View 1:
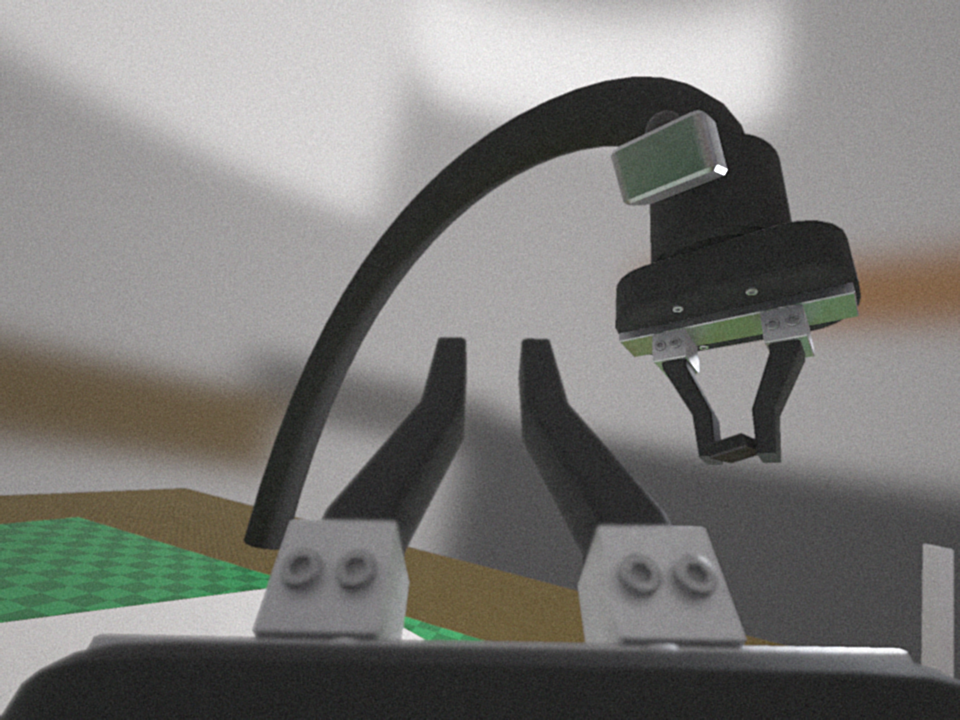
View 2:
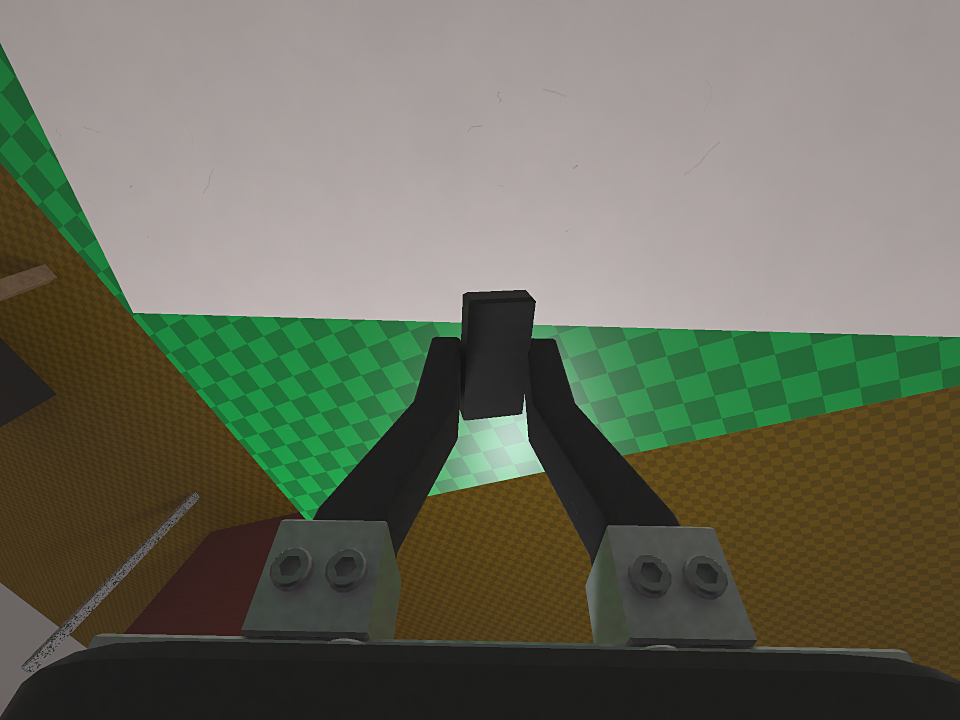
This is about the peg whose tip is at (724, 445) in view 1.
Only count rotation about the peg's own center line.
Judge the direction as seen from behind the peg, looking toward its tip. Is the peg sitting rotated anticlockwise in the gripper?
No
